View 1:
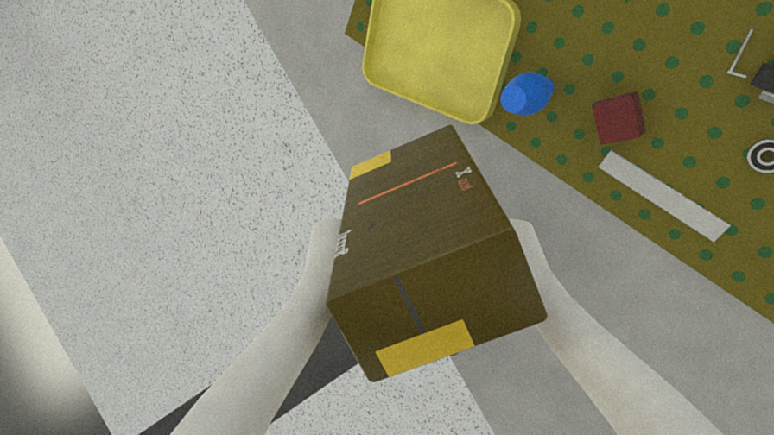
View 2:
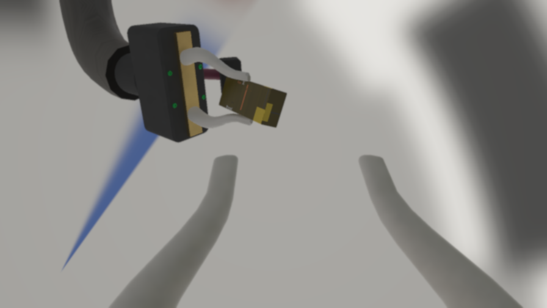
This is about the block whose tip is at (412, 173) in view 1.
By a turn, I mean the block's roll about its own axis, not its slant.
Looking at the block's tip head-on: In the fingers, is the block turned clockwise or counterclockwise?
clockwise
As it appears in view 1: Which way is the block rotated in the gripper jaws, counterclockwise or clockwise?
counterclockwise
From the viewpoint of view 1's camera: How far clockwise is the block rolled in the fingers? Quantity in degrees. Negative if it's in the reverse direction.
-24
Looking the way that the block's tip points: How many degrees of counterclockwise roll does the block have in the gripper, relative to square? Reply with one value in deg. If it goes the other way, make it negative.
24
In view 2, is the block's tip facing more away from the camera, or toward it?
toward
